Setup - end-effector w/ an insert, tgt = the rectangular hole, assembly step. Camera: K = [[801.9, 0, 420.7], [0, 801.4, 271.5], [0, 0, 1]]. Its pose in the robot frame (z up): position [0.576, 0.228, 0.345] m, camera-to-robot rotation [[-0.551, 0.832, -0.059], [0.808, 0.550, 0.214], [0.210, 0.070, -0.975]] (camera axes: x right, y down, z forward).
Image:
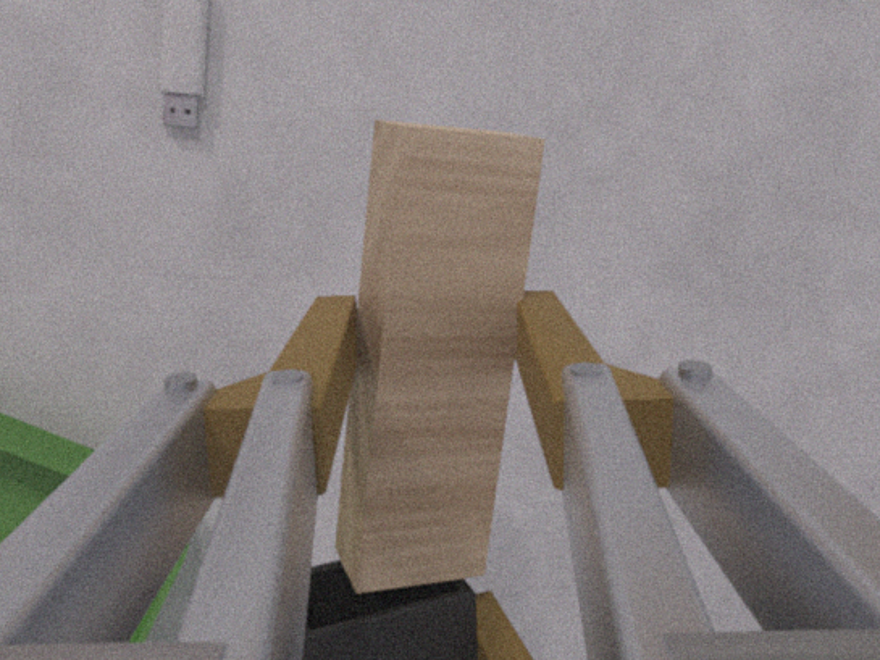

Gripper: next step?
Tilt the insert's tail end 8° left and 3° farther from the camera, pivoting on its tip. Move the insert 8.0 mm left. Then push it straight in.
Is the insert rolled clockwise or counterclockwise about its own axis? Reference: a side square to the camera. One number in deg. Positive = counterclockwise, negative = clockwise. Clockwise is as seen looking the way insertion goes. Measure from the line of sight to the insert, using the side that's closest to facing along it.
+24
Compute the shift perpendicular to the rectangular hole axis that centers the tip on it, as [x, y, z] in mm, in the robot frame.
[4.8, -6.3, -1.0]
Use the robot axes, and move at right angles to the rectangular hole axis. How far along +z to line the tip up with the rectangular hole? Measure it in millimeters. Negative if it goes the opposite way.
-1.0
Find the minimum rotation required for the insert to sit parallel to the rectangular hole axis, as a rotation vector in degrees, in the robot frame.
[3, -3, 8]
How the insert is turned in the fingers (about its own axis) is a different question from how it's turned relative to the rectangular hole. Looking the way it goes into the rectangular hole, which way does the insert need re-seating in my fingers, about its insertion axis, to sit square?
Clockwise
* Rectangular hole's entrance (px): [372, 582]
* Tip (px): [408, 561]
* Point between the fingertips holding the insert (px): [435, 324]
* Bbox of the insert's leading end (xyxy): [334, 534, 484, 593]
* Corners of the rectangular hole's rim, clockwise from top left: [287, 577], [424, 543], [460, 587], [310, 628]
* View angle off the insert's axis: 58°
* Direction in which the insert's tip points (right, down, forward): [-0.11, 0.97, 0.22]
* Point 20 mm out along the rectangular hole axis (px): [367, 494]
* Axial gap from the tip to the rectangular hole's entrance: 4.1 mm
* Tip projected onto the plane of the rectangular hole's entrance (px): [409, 579]
